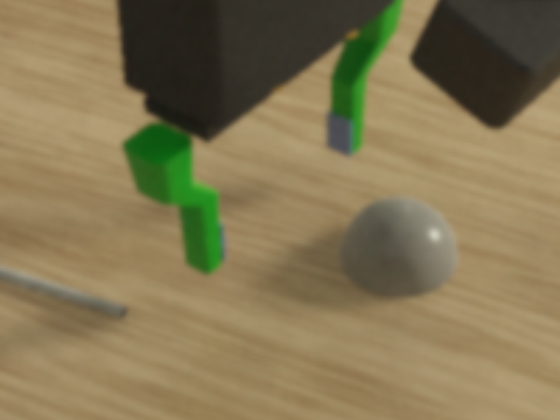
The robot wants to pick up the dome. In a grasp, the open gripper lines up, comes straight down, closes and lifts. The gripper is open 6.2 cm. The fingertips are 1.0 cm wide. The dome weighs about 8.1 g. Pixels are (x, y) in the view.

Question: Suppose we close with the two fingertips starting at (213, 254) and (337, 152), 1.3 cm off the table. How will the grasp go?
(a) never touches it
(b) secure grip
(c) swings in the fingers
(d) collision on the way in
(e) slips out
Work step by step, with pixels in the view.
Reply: Way in: clear.
Between the pads: nothing. They close 1.8 cm to the side of it.
Answer: a
